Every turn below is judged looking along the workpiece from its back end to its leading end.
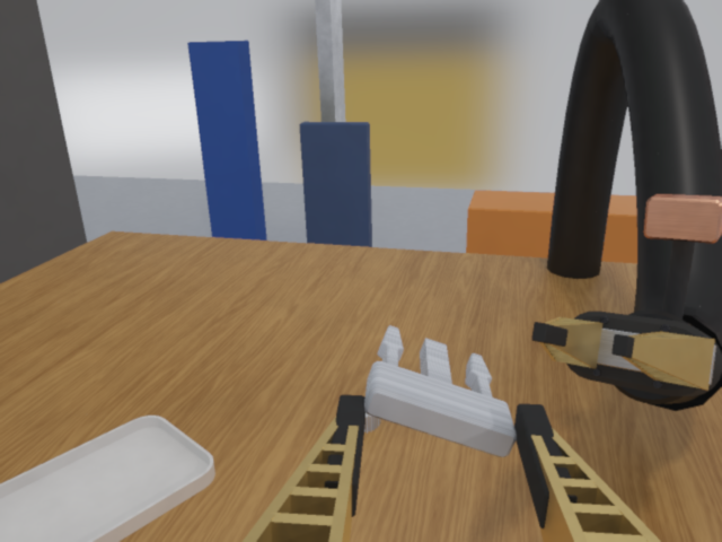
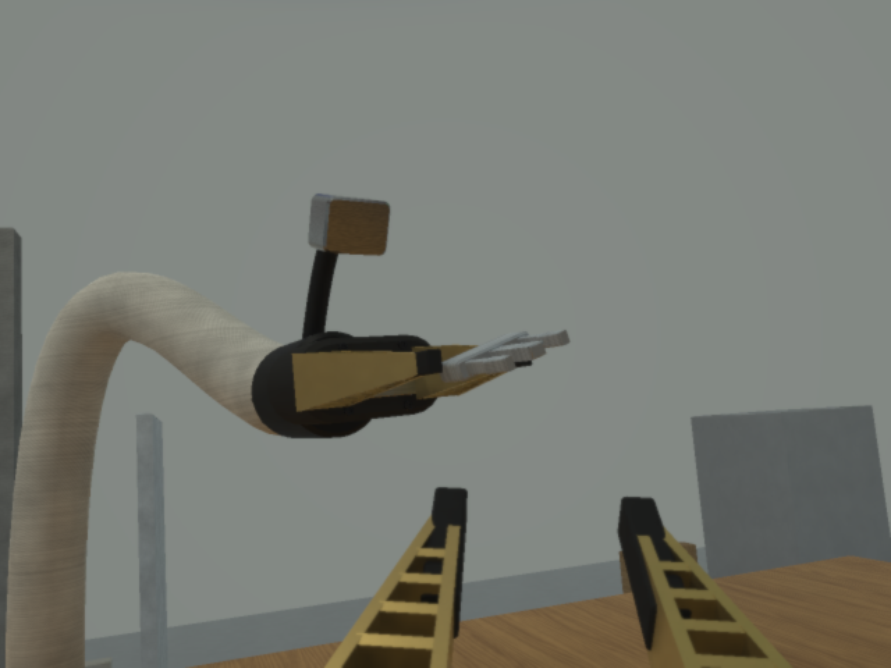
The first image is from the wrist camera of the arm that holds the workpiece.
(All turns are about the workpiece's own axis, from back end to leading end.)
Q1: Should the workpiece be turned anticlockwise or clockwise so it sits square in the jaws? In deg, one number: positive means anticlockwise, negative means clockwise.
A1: 17
